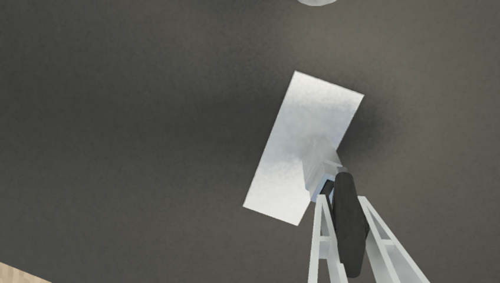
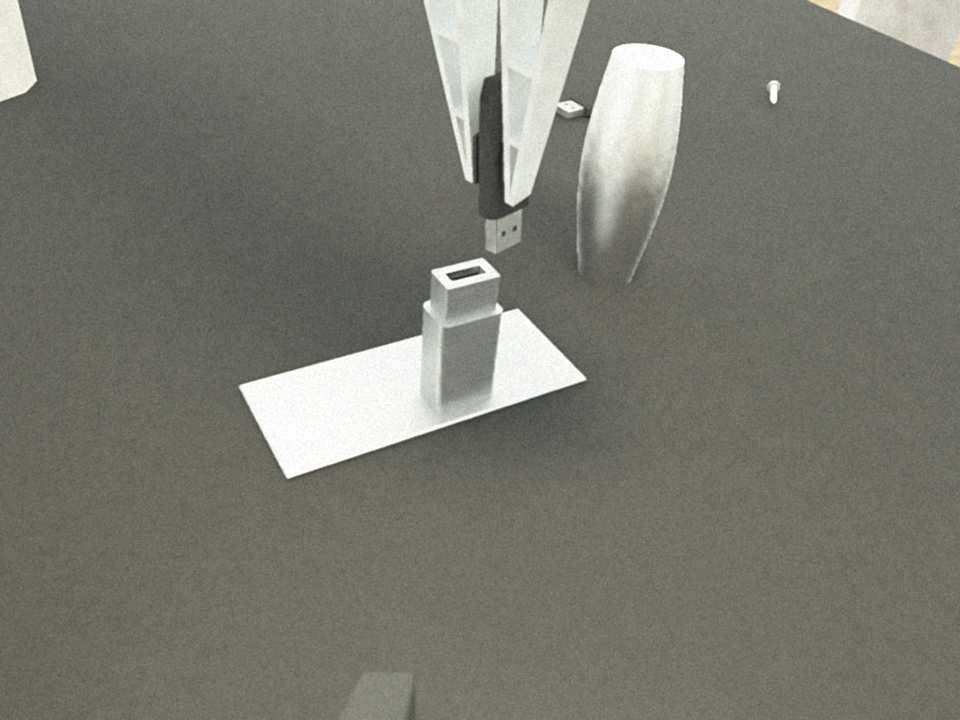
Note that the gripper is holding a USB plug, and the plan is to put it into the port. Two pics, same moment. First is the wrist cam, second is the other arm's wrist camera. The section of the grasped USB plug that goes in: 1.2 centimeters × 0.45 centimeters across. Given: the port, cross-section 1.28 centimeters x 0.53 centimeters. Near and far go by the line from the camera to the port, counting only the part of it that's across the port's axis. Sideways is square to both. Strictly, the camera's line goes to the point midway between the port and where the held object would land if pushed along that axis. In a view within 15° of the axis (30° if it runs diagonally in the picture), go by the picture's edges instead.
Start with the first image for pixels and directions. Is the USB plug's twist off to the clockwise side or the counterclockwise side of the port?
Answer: counterclockwise
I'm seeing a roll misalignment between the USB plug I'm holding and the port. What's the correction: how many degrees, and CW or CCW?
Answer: 18° CW
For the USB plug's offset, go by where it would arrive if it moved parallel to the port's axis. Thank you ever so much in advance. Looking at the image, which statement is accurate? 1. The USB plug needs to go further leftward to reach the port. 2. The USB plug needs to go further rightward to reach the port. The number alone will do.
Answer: 1
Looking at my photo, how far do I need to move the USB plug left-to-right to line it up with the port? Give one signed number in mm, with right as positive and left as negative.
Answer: -8 mm
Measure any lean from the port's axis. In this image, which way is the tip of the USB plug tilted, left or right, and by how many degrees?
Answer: Right, 6 degrees
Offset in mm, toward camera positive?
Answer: 10 mm
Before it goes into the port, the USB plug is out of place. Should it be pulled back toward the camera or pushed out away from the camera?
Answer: Pushed out
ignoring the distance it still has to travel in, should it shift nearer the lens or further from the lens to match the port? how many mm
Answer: further from the lens, 10 mm
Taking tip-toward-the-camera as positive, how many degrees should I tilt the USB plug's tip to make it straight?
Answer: 4 degrees
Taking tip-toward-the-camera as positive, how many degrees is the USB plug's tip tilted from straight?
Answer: -4 degrees
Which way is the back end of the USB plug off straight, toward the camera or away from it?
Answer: Toward the camera, by 4°.
